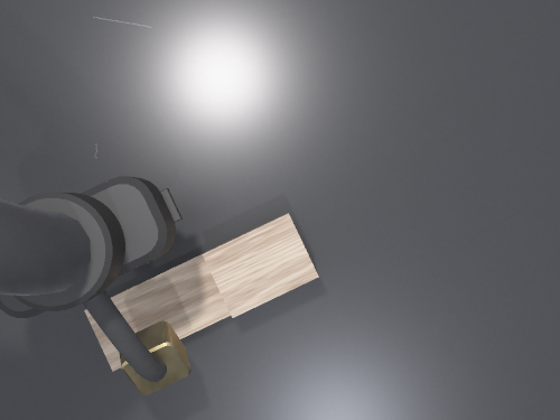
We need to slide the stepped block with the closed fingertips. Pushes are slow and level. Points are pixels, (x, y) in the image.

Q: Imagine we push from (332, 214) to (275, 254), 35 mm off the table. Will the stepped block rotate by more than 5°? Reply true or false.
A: false
